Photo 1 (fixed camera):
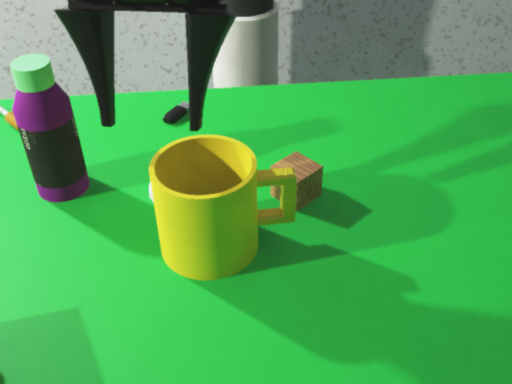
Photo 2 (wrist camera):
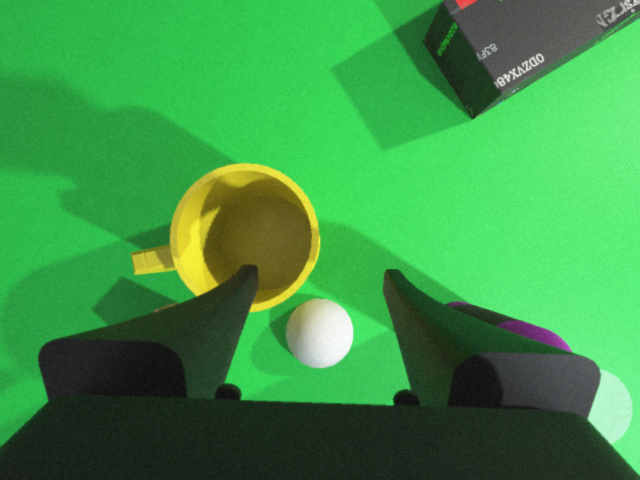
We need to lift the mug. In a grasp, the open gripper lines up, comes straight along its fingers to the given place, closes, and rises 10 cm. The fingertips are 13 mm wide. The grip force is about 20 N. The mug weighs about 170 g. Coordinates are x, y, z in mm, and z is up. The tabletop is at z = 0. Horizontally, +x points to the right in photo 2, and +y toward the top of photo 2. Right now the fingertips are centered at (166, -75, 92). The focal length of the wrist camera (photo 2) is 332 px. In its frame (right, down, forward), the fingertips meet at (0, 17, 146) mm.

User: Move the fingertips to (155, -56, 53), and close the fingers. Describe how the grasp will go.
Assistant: It's held firmly, and lifts cleanly.

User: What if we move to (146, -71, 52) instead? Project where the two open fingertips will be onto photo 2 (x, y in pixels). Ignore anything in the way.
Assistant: (236, 266) and (334, 269)

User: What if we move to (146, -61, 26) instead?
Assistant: (246, 248) and (332, 251)

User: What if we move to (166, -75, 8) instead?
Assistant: (281, 269) and (360, 271)

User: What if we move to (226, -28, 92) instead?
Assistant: (393, 170) and (517, 174)

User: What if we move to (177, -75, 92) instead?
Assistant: (284, 277) and (409, 281)

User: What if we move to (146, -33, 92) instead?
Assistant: (214, 182) and (337, 186)

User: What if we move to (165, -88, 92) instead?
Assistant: (255, 307) and (381, 311)

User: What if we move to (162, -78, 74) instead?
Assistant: (257, 282) and (368, 285)
